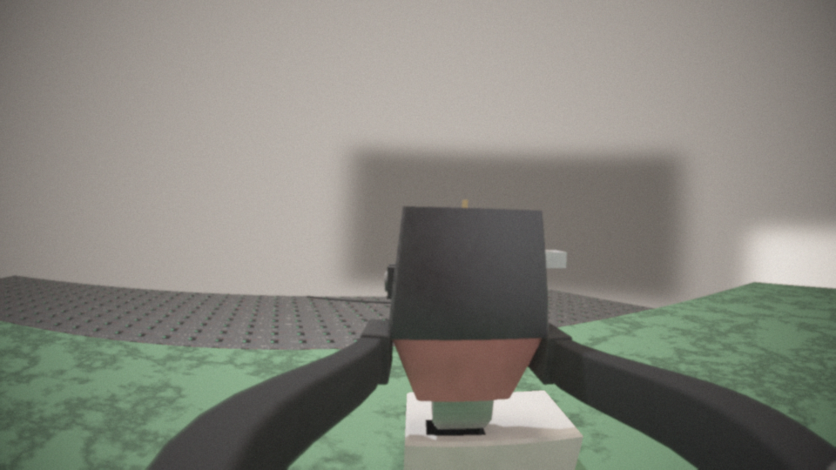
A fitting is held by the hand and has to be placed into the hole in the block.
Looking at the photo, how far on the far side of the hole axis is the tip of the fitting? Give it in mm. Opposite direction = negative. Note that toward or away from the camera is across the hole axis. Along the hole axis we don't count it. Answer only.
-0.6
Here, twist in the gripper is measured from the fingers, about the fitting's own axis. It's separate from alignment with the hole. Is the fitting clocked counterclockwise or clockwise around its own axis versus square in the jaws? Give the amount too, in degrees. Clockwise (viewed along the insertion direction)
0°
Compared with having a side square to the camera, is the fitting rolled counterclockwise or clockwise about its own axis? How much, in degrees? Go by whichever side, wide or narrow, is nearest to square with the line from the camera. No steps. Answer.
Counterclockwise, 9°
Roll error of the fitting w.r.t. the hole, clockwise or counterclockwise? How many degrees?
0°
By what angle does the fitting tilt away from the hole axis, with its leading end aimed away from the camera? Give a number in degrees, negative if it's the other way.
2
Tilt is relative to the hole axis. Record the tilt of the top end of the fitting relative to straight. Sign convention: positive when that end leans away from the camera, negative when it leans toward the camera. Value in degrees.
-2°
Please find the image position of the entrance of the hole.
(454,427)
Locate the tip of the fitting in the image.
(460,421)
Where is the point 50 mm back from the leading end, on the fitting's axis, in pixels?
(467,306)
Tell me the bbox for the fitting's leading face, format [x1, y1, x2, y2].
[435, 414, 485, 429]
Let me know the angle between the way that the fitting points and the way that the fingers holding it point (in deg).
88°
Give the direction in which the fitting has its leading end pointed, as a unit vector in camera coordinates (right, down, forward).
[-0.02, 1.00, 0.03]
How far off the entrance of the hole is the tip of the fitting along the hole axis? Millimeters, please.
3.4 mm
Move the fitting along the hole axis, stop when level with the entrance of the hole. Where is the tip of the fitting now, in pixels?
(459,428)
